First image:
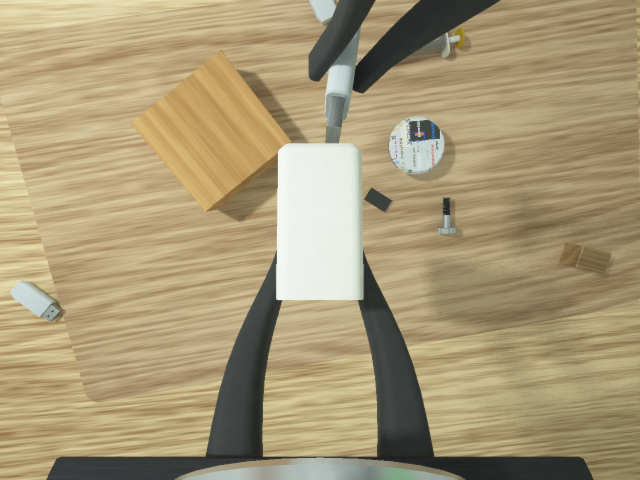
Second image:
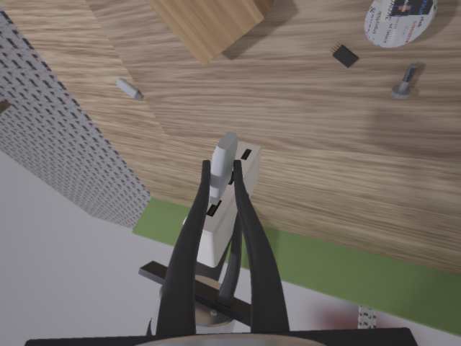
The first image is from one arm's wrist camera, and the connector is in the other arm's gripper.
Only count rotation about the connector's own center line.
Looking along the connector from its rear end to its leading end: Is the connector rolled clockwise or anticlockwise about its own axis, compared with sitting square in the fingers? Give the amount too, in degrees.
Clockwise, 24 deg
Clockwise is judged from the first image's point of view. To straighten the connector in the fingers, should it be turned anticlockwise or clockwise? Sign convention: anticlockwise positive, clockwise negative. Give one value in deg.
-24
